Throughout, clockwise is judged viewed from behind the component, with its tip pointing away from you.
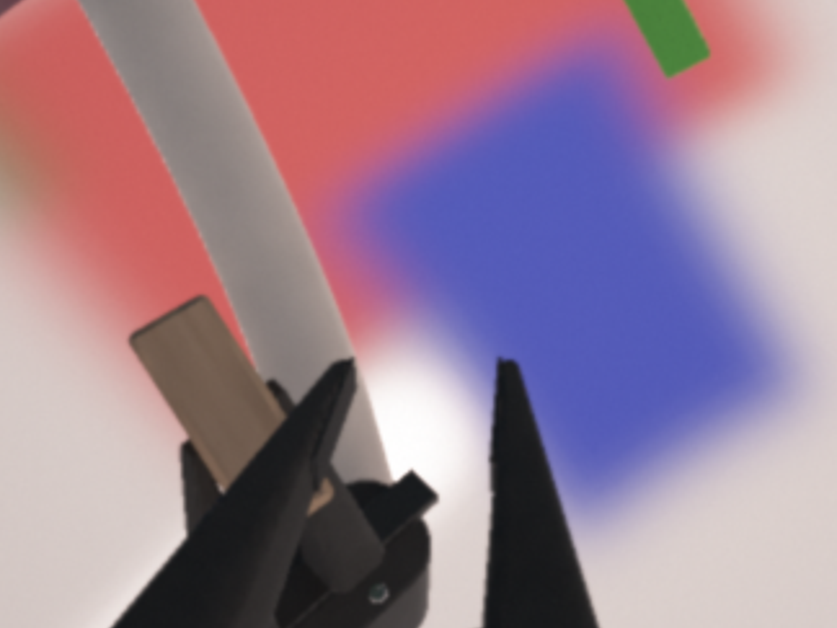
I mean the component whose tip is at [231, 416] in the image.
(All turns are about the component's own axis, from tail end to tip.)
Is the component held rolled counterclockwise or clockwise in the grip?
counterclockwise
